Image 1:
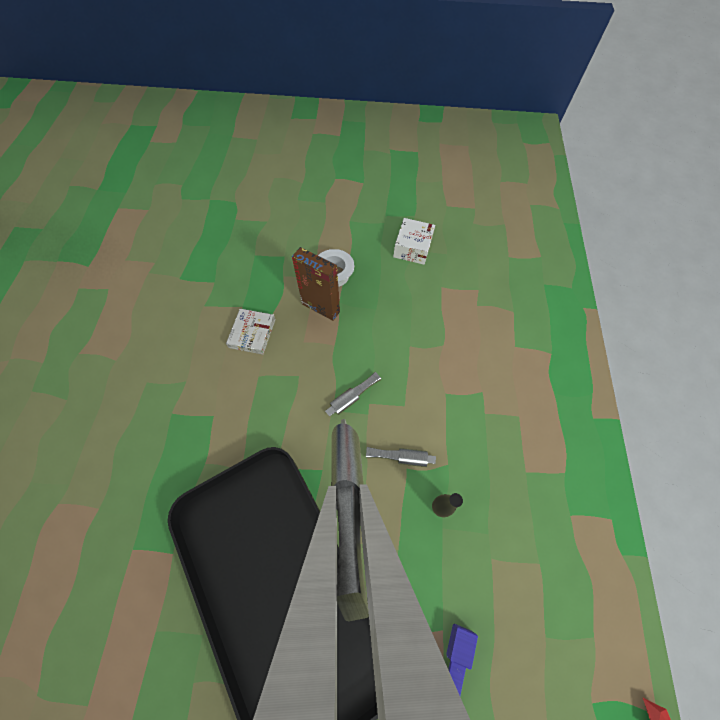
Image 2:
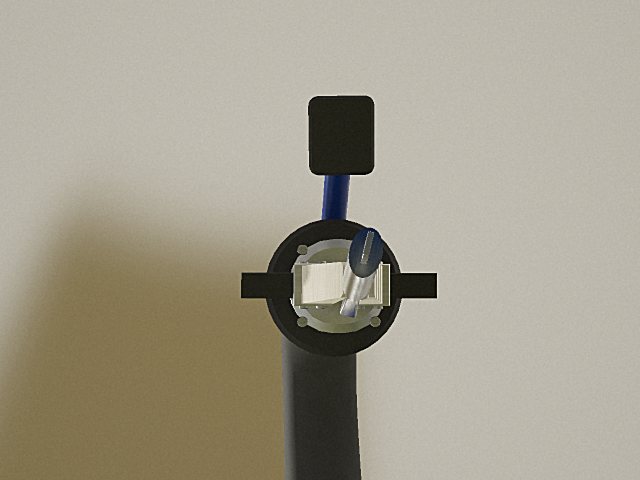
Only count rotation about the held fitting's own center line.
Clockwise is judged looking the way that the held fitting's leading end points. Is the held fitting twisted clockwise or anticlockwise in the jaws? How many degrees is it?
Anticlockwise, 14 deg

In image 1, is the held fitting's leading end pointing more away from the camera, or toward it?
Away

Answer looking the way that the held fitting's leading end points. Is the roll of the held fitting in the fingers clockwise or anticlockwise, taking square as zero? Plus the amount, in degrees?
Anticlockwise, 14 deg

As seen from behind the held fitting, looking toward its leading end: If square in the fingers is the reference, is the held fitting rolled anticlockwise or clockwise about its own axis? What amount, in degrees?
Anticlockwise, 14 deg

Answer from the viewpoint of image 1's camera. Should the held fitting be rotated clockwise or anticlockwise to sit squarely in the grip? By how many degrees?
Clockwise, 14 deg
